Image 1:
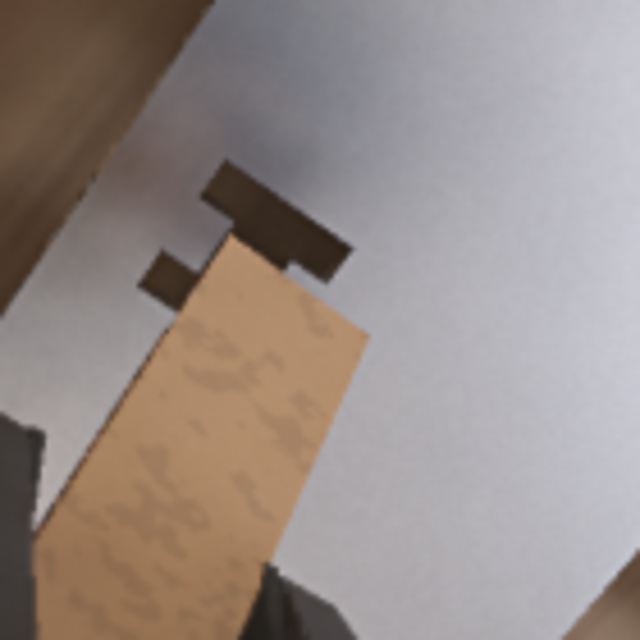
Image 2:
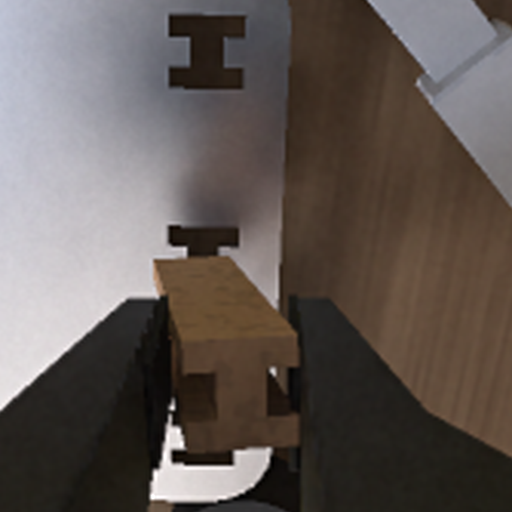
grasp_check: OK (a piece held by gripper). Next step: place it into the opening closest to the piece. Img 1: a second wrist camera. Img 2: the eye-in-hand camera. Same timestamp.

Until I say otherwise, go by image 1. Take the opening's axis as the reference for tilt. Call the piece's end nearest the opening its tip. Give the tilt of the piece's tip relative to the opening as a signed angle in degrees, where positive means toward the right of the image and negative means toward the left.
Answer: +15°

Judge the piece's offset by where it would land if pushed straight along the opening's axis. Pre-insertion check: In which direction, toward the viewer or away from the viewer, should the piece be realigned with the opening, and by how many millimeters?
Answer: Toward the viewer, 0.8 mm

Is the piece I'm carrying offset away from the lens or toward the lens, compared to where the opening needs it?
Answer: It's offset away from the lens.

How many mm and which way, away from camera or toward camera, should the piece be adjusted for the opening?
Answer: 0.8 mm toward the camera.

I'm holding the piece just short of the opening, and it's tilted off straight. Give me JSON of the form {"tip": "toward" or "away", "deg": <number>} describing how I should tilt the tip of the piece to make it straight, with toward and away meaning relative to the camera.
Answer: {"tip": "away", "deg": 4}

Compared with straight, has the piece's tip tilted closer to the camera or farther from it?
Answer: Closer to the camera.

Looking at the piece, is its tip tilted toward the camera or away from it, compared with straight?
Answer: toward
